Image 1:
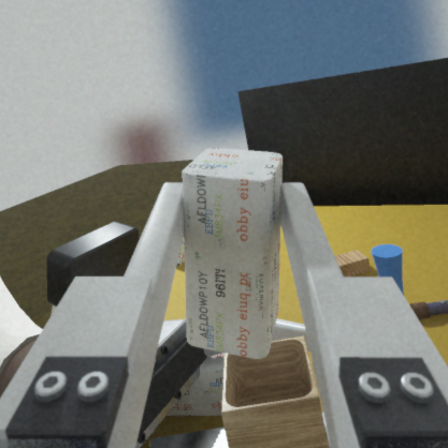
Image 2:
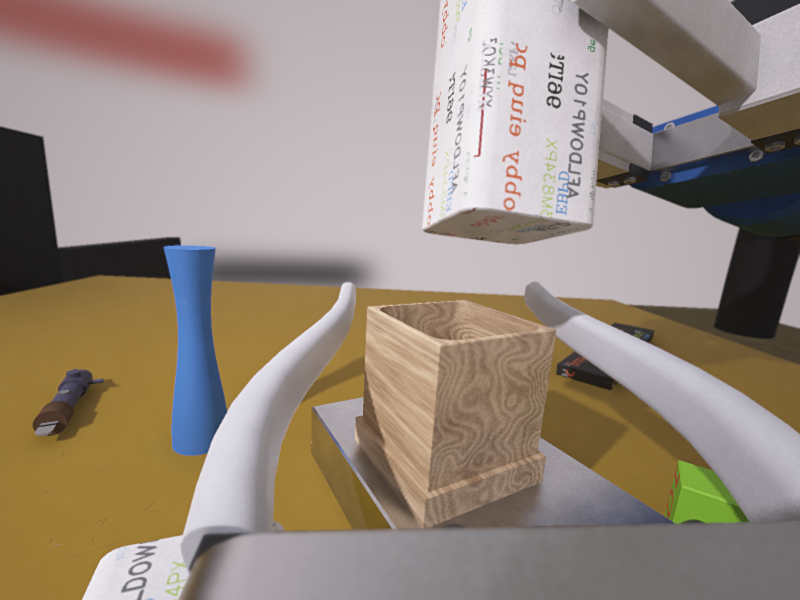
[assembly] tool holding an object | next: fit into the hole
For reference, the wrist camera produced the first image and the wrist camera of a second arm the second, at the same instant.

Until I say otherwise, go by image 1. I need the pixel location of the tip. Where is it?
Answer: (234, 323)

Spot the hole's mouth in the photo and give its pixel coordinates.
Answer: (266, 370)

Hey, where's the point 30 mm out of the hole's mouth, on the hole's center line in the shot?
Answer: (256, 313)

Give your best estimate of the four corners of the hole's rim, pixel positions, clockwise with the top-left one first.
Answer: (227, 349), (301, 337), (315, 395), (224, 409)

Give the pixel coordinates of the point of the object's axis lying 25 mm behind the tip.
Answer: (234, 277)

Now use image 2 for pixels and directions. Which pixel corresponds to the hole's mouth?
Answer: (455, 317)

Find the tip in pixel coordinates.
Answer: (499, 230)

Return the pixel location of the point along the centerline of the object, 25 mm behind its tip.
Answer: (505, 146)

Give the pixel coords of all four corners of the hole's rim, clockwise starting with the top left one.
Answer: (372, 307), (464, 300), (549, 328), (441, 342)

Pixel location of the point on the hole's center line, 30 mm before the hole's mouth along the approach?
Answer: (464, 225)

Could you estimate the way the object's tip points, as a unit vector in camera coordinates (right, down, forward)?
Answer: [-0.08, 1.00, 0.00]

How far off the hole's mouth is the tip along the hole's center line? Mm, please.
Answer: 29.3 mm

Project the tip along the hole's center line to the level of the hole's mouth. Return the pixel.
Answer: (488, 324)

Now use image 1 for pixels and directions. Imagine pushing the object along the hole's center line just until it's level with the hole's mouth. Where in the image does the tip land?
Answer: (245, 379)

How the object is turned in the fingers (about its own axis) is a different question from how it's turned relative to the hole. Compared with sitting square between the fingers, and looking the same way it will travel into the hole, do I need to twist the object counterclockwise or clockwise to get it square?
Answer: counterclockwise

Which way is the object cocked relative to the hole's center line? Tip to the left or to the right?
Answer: Left

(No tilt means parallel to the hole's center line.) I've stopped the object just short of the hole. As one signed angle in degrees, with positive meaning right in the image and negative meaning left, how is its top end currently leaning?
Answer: 10°

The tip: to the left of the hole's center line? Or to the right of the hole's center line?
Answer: Left

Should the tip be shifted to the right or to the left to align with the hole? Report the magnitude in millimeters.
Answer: 11.2 mm right

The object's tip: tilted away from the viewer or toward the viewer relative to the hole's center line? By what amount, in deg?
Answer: 8° away

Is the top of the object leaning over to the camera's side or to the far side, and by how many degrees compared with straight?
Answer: To the camera's side, 8 degrees.

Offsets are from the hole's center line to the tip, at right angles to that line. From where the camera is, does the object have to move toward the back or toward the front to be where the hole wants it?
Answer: back

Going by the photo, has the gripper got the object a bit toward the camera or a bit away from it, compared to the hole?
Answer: A bit toward the camera, 3.4 mm.

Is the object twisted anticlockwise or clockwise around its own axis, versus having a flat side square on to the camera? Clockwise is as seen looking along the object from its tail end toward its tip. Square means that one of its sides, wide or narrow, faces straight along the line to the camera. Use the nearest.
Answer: Clockwise

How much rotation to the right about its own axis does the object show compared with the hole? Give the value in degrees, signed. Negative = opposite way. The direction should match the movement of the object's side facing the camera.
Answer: -15

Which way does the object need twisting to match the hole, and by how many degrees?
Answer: Counterclockwise, 15°

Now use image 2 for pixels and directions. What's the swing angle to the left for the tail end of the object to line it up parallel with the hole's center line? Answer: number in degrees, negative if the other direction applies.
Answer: -1
